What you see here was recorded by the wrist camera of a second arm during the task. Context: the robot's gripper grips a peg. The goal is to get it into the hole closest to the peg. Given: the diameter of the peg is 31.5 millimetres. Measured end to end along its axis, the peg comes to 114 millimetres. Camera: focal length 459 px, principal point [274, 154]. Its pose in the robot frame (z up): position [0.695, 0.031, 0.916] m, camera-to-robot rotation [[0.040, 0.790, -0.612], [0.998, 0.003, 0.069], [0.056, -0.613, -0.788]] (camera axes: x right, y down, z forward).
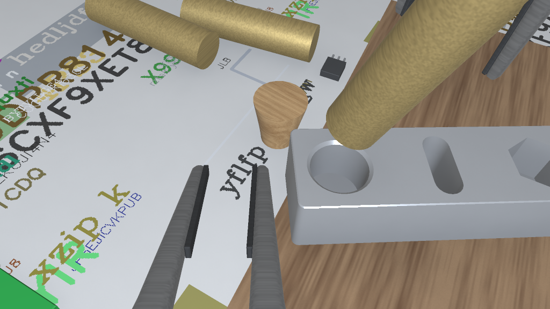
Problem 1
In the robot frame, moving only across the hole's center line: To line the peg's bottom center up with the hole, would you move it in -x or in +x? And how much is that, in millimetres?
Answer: 8 mm +x
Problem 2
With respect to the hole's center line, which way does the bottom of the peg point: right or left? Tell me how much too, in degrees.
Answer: 17.6° left
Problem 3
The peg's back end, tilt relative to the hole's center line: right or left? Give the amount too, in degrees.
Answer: 17.6° right
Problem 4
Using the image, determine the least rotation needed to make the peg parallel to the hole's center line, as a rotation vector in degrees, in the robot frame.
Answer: [15, -11, 0]
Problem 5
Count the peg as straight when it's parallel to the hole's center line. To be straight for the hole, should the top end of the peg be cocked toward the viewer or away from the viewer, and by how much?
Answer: Away from the viewer, 5.8°
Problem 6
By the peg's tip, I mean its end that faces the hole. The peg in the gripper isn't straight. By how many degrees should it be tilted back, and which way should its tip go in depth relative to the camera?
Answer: 5.8°, tip toward the camera
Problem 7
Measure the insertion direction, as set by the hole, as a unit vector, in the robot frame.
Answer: [0.00, 0.00, -1.00]
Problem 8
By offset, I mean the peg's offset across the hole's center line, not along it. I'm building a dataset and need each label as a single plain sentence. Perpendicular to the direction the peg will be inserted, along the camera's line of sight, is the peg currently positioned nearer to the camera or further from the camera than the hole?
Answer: It is positioned further from the camera.
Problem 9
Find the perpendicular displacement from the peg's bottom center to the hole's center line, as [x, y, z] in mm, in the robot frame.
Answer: [7.6, -2.9, 0.0]
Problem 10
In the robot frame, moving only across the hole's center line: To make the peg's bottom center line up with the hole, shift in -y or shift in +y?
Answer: -y
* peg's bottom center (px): [352, 124]
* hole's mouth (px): [340, 165]
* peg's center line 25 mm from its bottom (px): [375, 99]
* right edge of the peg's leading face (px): [377, 136]
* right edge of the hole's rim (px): [369, 174]
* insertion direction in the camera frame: [-0.06, 0.61, 0.79]
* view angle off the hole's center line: 38.1°
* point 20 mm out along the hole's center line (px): [346, 144]
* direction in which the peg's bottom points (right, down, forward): [-0.31, 0.43, 0.85]
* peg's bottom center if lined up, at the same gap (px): [349, 134]
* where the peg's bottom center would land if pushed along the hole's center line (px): [343, 155]
